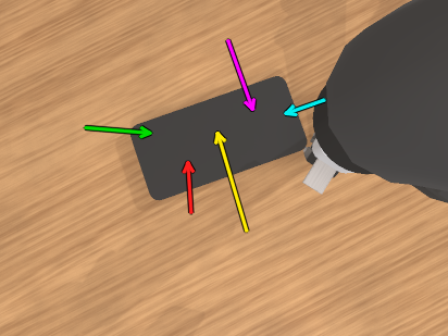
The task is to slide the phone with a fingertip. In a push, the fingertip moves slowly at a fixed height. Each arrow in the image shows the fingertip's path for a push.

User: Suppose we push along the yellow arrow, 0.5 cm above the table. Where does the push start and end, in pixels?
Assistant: From (246, 230) to (217, 133)

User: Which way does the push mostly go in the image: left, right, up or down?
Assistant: up

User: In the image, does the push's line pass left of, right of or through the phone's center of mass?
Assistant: Through it

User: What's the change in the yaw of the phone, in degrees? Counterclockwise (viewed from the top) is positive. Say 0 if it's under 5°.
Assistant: 0
